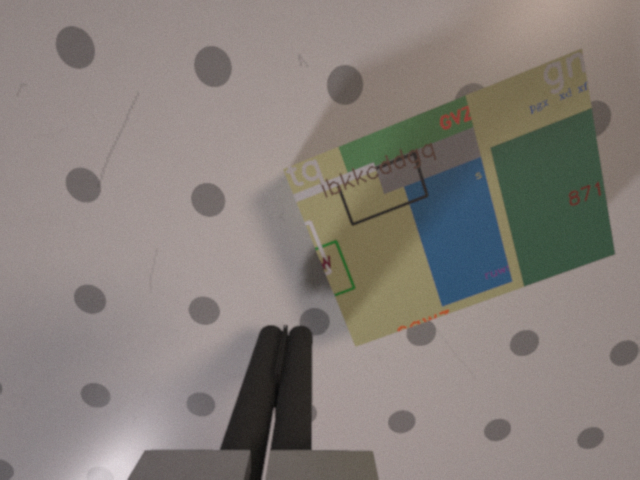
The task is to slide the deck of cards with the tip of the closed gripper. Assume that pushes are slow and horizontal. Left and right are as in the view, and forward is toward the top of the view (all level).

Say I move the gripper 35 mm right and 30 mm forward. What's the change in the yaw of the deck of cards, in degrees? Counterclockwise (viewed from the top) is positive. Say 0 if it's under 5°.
0
